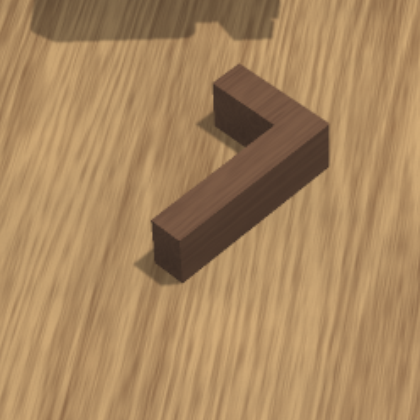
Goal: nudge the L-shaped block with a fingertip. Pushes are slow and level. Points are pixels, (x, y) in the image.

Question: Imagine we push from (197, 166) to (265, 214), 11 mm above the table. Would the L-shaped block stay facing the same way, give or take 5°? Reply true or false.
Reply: false
